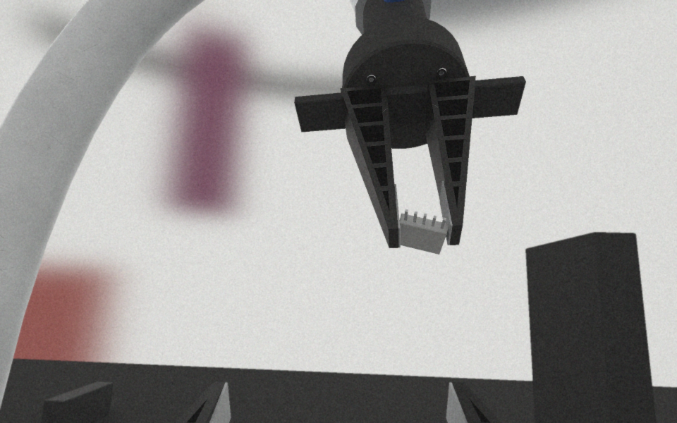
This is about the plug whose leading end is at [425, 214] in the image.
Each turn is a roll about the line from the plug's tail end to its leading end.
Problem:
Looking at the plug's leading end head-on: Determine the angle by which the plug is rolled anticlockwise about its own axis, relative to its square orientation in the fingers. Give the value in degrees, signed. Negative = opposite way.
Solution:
-17
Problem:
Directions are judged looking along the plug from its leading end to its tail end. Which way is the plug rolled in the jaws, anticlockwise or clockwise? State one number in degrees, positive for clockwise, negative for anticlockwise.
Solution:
17
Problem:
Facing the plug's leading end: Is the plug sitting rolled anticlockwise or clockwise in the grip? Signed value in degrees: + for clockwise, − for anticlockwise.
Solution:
17
